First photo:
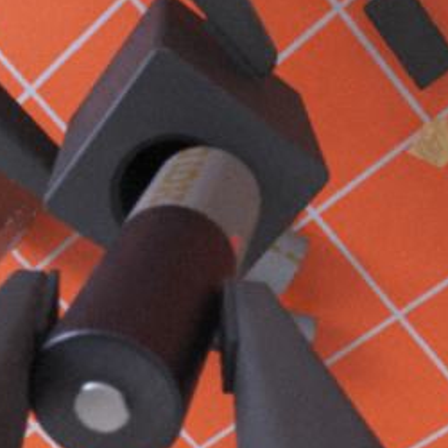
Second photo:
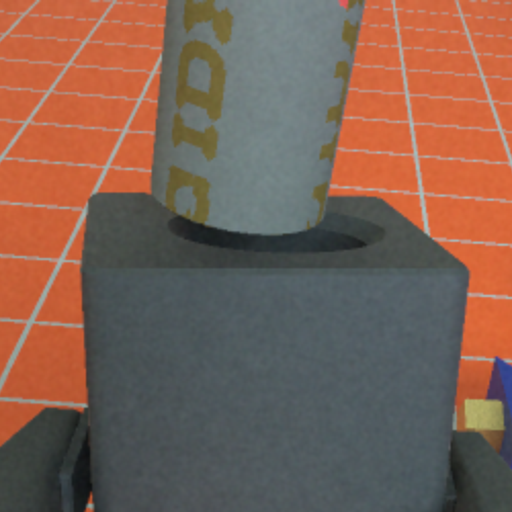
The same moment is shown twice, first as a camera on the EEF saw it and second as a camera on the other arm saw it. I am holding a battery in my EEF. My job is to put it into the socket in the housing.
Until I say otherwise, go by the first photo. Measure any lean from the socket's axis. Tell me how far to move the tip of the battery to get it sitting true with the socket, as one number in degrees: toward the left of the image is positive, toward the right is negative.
12°

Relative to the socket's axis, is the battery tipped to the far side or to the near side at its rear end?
Near side

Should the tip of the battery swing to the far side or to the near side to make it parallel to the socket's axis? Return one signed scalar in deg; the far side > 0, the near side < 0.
-2

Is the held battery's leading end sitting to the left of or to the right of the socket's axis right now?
Right
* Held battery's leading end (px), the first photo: [206, 199]
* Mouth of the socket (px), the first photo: [174, 197]
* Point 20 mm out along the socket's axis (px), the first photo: [174, 243]
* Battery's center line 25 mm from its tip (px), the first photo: [179, 253]
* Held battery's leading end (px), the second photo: [237, 201]
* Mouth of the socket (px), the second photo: [276, 227]
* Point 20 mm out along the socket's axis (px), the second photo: [282, 42]
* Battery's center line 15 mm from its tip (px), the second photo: [256, 71]
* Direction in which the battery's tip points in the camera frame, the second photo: [-0.17, 0.80, 0.58]
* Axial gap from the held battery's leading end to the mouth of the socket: 2.2 mm
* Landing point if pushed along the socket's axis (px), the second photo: [237, 219]
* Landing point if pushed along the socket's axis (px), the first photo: [206, 194]
